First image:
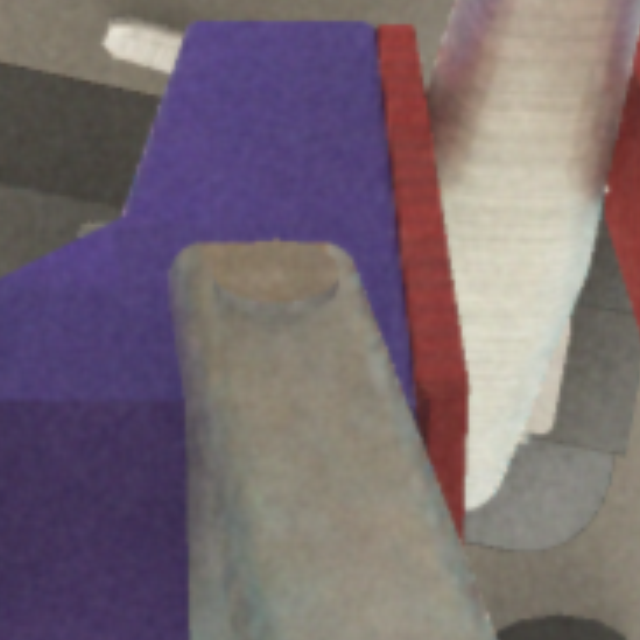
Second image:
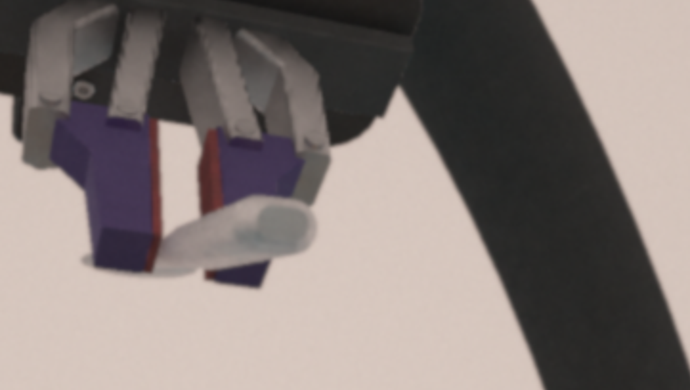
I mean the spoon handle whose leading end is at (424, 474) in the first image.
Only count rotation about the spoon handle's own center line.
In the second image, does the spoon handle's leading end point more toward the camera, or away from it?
Toward
